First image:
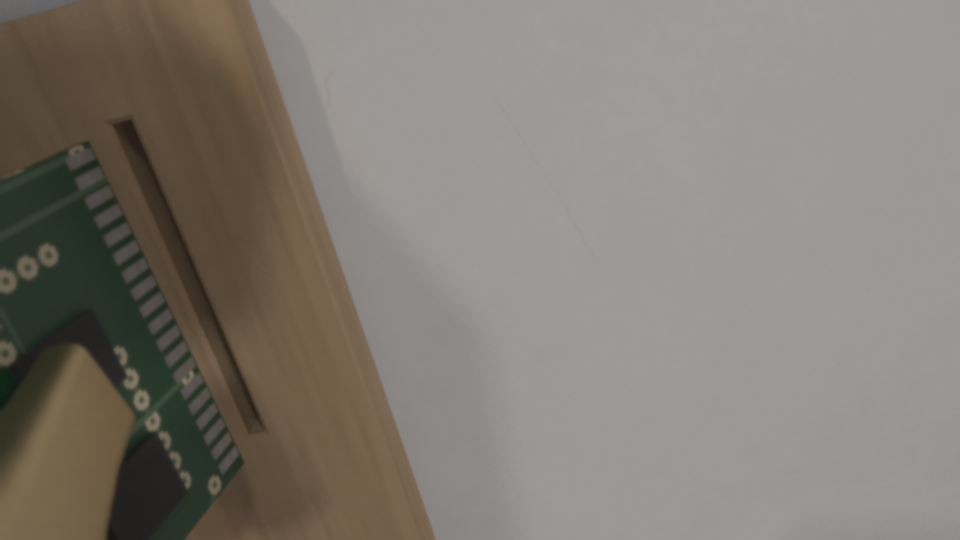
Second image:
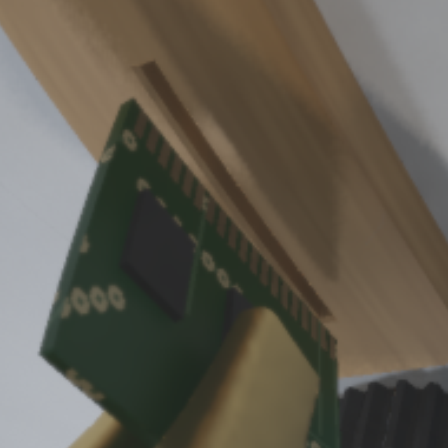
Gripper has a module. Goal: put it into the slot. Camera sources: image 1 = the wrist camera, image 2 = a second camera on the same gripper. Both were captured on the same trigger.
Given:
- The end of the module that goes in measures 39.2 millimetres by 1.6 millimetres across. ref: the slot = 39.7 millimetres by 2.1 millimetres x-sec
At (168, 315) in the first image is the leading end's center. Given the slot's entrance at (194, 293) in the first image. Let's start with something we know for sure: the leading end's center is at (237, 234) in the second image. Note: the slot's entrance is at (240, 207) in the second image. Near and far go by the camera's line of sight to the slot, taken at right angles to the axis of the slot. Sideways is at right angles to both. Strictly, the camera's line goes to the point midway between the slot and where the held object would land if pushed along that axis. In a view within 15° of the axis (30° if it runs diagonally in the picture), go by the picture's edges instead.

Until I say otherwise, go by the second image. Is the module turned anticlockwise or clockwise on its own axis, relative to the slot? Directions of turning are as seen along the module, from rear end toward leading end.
anticlockwise

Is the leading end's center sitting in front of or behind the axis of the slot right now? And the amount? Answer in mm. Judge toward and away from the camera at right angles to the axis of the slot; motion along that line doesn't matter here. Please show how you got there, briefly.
The second image: leading end at (237, 234), slot at (240, 207)
The first image: leading end at (168, 315), slot at (194, 293)
Let g be the gap along the axis, d the offset away from the second image's camera, and s the offset to the right in the second image
s ≈ 0.9 mm
In the second image it looks 2.8 mm out along the axis: 0.77 g + 0.64 d = 2.8
In the first image it looks 3.3 mm out along the axis: 0.53 g - 0.85 d + 0.01 s = 3.3
Solving: g = 4.5 mm, d = -1.1 mm
Answer: 1.1 mm in front

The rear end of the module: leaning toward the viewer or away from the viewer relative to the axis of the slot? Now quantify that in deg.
11 deg toward

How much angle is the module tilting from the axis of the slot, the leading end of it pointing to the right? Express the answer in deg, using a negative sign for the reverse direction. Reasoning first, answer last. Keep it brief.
Leading end at (237, 234)
10 mm back along its center line: (228, 302)
If it were straight, that would be at (206, 307)
The difference has a component of 18.5 px to the right
At about 9.9 px/mm, that's 18.5 / 9.9 = 1.9 mm
Its rear end leans asin(1.9 / 10) = 11° that way, so its leading end points to the left
Answer: -11
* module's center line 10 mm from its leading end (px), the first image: (107, 366)
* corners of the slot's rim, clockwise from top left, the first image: (109, 125), (129, 120), (264, 434), (248, 438)
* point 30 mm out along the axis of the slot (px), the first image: (75, 465)
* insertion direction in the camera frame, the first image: [0.00, -0.42, 0.91]
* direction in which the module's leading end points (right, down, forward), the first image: [0.26, -0.45, 0.85]
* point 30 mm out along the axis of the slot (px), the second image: (145, 440)
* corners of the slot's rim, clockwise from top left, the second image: (136, 69), (151, 63), (332, 318), (318, 321)
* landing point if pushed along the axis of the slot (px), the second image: (250, 205)
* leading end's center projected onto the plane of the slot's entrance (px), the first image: (182, 295)

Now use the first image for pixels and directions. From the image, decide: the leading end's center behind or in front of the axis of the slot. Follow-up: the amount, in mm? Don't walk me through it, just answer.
1.1 mm behind
